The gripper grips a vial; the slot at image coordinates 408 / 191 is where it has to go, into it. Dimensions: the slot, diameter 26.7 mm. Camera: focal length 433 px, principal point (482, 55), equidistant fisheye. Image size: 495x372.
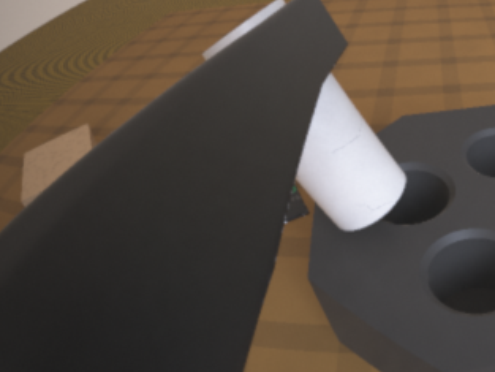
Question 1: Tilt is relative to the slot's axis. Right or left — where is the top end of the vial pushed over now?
It is pushed over to the left.
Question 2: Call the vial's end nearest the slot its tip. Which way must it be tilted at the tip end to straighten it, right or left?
left
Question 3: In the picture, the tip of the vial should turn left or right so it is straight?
left
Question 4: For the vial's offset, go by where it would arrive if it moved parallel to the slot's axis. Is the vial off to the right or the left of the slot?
It's off to the left.
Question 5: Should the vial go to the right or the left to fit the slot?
It should go to the right.
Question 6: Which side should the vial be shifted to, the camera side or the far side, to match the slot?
The far side, 7.5 mm.
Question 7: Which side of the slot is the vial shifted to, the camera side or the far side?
The camera side, 7.5 mm.
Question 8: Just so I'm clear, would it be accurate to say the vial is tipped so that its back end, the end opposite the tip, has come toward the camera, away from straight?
No
